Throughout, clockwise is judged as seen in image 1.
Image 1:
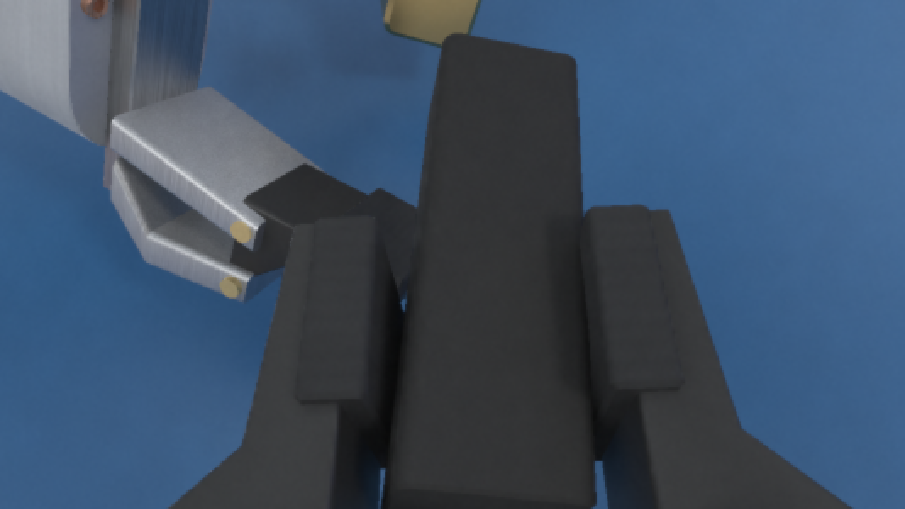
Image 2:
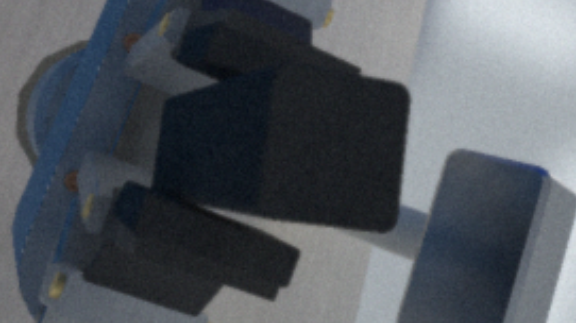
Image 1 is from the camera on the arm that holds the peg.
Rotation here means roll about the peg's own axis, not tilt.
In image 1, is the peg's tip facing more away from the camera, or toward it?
away
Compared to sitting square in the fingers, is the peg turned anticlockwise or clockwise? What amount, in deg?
clockwise, 13.0°
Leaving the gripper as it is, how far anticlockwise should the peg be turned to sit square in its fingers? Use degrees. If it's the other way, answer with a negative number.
13.0
